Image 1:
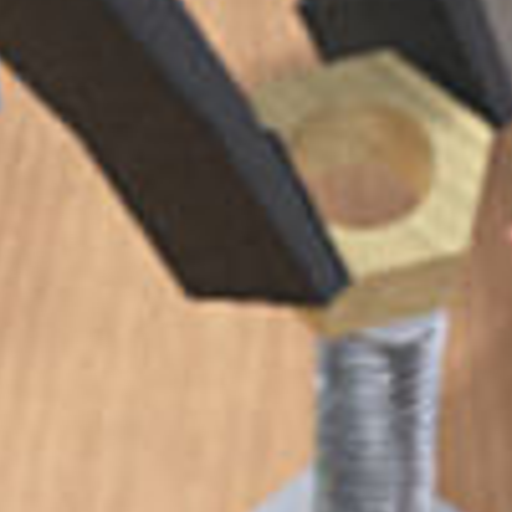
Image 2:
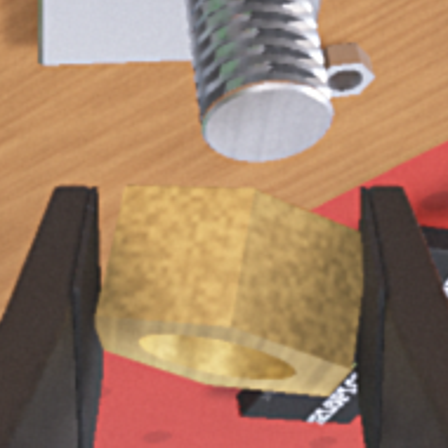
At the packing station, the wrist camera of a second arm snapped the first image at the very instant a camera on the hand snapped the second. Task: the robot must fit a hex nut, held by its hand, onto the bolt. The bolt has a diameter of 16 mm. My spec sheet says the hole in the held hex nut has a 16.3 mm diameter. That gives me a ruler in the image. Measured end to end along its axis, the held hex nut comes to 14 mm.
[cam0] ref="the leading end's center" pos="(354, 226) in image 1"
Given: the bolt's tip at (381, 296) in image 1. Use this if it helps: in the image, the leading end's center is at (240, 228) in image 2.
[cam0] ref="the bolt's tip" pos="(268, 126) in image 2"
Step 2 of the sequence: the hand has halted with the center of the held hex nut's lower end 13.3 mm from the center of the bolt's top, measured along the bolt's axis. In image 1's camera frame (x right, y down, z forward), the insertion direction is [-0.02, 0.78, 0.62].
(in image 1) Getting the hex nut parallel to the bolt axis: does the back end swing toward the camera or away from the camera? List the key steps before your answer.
If it were straight, the hex nut would be seen about 51° from end-on
It's seen about 30° from end-on
Its back end leans 51 - 30 = 21° toward the camera, so its leading end points away from the camera
Answer: away
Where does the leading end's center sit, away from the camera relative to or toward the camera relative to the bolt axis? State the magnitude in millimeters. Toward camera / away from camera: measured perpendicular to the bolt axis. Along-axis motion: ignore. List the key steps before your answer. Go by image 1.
Image 1: leading end at (354, 226), bolt at (381, 296)
Image 2: leading end at (240, 228), bolt at (268, 126)
Let g be the gap along the axis, d the offset away from image 1's camera, and s the offset to the right in image 1
s ≈ -3.6 mm
In image 1 it looks 7.7 mm out along the axis: 0.75 g + 0.66 d + 0.01 s = 7.7
In image 2 it looks 10.2 mm out along the axis: 0.83 g - 0.26 d + 0.49 s = 10.2
Solving: g = 13.3 mm, d = -3.4 mm
Answer: toward, 3.4 mm
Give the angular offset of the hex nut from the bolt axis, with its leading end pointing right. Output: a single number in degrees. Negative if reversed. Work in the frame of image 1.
-1
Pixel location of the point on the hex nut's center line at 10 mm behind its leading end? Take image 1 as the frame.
(357, 180)
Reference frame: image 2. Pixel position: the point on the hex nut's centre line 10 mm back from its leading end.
(223, 322)
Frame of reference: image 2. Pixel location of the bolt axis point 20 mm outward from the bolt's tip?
(294, 285)
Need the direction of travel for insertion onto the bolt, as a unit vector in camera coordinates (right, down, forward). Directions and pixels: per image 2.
[-0.12, -0.70, 0.70]
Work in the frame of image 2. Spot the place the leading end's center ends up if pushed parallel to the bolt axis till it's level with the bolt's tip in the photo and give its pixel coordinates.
(226, 125)
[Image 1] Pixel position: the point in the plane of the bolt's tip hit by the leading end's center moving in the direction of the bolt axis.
(350, 314)
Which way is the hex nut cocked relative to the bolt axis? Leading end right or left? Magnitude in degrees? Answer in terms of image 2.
right, 18 deg
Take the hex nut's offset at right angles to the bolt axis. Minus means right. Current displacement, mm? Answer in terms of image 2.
4.7 mm
